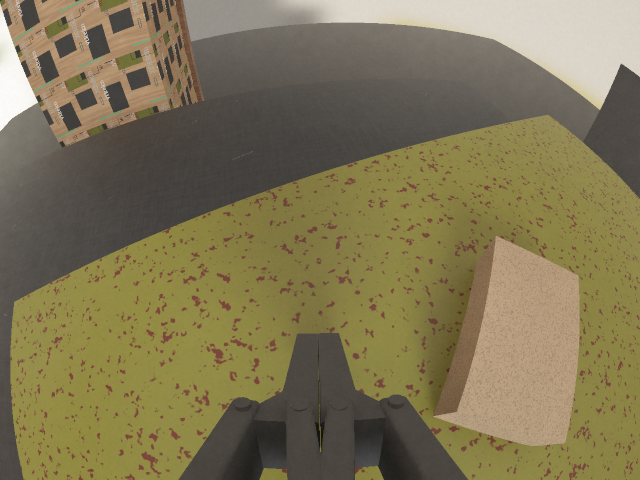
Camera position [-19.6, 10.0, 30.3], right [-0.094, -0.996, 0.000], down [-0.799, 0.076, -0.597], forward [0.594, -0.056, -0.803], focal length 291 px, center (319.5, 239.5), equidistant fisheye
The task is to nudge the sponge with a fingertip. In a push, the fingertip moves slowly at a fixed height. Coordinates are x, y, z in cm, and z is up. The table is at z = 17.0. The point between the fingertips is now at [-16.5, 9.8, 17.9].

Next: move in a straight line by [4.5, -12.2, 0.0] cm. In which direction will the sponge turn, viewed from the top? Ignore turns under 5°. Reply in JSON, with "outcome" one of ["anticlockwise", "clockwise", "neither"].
{"outcome": "clockwise"}

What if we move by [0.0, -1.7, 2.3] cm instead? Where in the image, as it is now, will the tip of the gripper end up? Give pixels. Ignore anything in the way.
[365, 334]

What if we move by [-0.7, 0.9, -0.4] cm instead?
[299, 374]

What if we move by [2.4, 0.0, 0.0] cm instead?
[313, 304]
